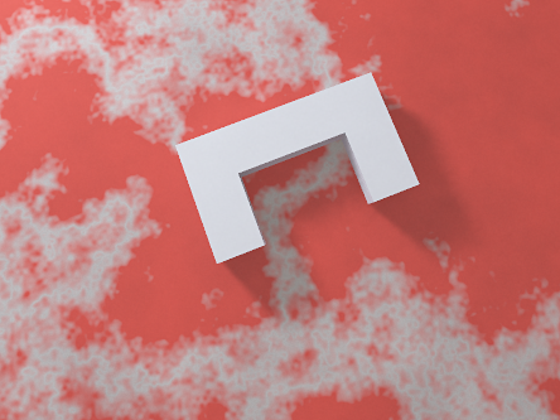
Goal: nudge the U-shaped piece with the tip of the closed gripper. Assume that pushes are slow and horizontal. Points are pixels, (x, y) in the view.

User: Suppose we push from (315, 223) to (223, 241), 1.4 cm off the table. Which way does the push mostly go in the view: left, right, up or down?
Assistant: left

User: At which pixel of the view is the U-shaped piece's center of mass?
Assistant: (292, 156)

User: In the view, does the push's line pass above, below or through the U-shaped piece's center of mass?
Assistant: Below it

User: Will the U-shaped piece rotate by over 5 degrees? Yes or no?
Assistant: Yes
